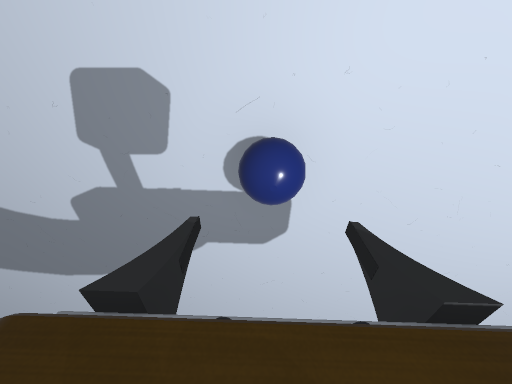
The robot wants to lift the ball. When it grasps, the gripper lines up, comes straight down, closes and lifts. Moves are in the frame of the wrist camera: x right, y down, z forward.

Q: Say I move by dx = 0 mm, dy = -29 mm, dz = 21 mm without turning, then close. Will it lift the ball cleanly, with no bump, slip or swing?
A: Yes
